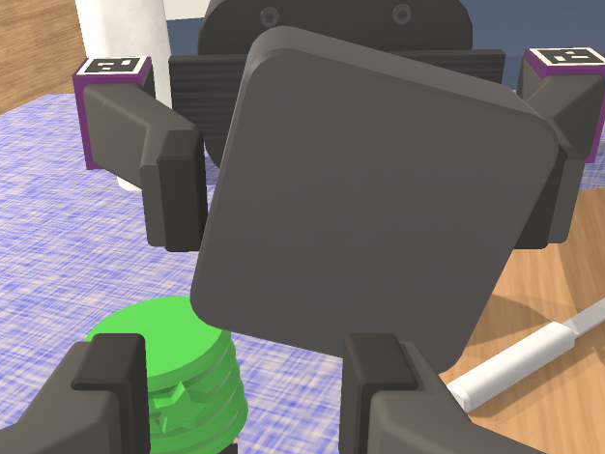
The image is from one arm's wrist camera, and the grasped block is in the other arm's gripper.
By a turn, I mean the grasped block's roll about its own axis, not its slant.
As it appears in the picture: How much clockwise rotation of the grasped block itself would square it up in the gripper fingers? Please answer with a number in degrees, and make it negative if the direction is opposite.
-16

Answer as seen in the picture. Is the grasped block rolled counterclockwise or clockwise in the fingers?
clockwise

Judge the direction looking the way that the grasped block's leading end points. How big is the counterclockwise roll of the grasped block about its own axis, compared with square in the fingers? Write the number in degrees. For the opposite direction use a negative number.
16
